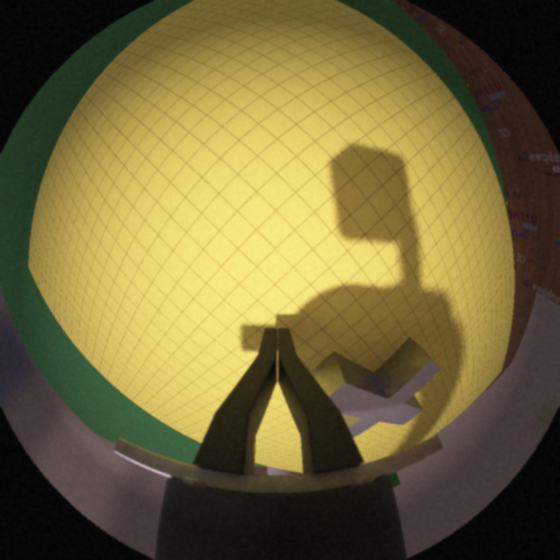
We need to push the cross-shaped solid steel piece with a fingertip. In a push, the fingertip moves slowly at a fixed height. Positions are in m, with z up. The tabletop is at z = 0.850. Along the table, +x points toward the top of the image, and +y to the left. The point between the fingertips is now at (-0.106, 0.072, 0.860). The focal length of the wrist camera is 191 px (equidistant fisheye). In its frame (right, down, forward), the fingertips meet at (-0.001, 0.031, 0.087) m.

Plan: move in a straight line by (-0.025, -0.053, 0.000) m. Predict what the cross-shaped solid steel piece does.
It slides, and turns clockwise by about 10° (seen from above).
